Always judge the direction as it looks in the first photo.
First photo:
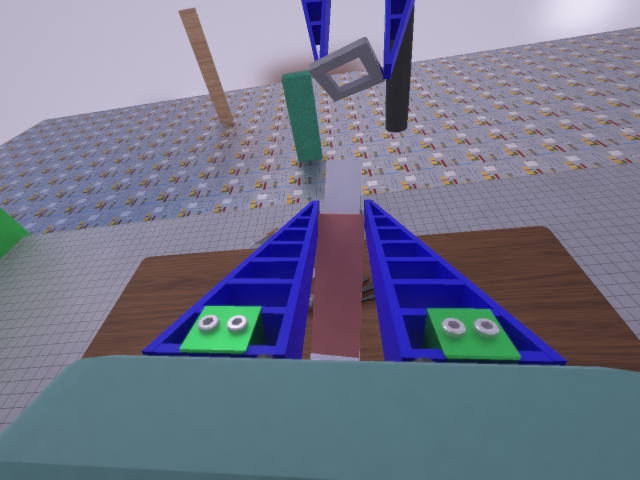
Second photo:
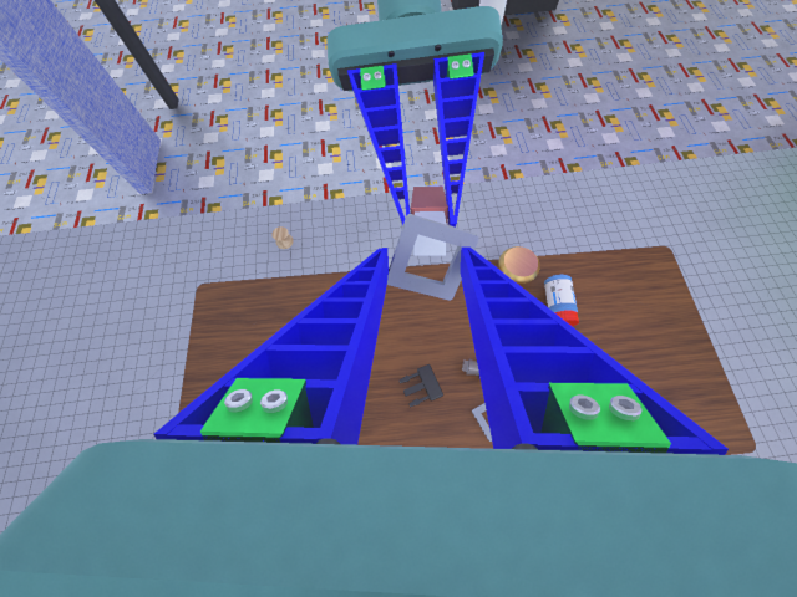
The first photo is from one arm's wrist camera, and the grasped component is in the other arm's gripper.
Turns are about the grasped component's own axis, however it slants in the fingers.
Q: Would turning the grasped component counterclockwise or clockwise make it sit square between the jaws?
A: Clockwise
